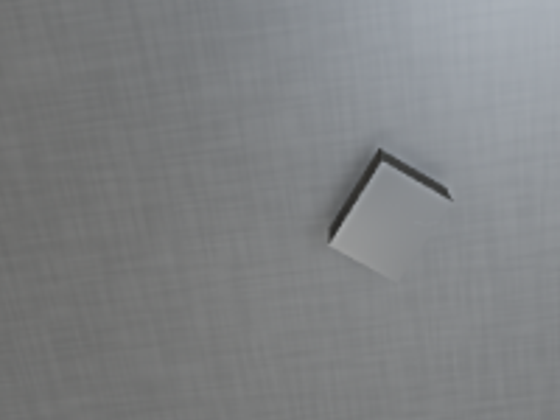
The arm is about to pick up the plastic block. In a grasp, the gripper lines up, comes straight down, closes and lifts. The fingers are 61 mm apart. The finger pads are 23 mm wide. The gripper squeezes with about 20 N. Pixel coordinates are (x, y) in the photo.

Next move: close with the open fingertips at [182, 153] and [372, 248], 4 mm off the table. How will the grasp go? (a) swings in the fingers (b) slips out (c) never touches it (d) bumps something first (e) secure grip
d
